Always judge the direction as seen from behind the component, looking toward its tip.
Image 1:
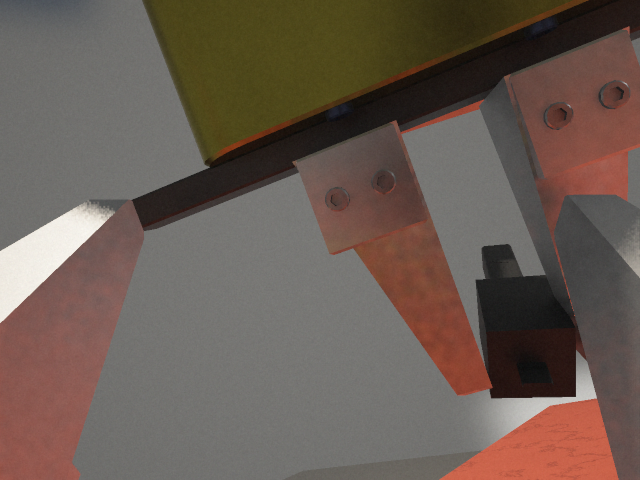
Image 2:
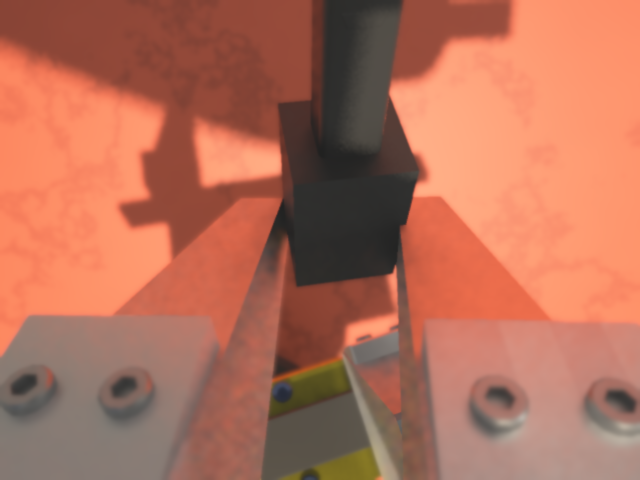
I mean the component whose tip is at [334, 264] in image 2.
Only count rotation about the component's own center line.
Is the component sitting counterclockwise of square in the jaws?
Yes
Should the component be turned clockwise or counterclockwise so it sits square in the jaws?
Clockwise
